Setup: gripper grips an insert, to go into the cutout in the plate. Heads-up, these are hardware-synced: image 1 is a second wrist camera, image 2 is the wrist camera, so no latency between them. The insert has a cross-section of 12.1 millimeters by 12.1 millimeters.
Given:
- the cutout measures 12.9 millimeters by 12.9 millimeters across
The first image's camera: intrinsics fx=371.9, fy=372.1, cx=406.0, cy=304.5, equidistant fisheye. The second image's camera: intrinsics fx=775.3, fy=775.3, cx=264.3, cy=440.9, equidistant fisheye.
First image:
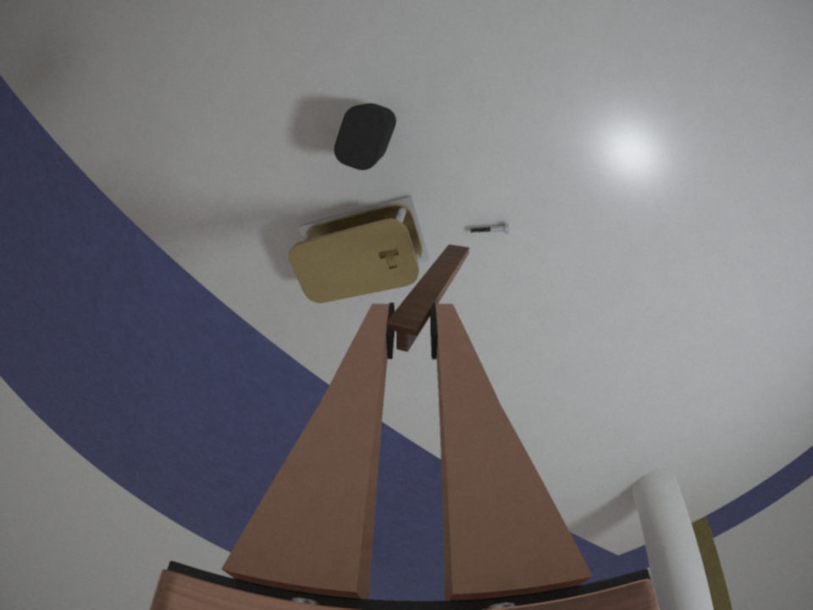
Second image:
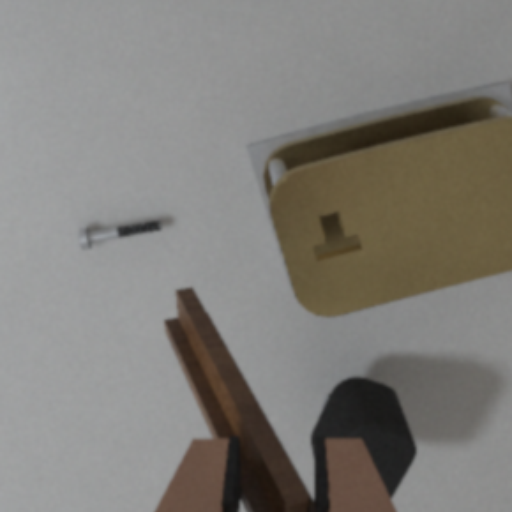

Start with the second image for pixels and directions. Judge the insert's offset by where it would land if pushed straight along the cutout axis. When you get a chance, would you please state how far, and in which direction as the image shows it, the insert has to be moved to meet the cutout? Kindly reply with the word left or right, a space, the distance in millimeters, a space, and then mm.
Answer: right 43.6 mm
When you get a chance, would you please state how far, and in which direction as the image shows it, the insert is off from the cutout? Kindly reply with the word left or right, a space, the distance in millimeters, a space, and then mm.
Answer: left 43.6 mm
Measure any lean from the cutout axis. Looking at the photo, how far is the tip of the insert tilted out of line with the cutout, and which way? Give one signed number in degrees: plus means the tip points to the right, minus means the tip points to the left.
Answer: -15°
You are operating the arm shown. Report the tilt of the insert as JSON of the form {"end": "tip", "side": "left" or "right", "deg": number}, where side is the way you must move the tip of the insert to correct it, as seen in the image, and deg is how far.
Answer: {"end": "tip", "side": "right", "deg": 15}
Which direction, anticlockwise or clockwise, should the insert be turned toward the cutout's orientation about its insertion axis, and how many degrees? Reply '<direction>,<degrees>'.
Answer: anticlockwise,15
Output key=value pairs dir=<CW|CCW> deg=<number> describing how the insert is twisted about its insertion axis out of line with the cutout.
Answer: dir=CW deg=15
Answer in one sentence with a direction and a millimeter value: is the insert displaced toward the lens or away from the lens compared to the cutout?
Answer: It is displaced 8.5 mm away from the lens.
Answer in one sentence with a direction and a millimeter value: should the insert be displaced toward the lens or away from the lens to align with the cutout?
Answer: It should be displaced 8.5 mm toward the lens.
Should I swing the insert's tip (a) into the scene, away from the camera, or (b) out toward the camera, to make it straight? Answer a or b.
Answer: a
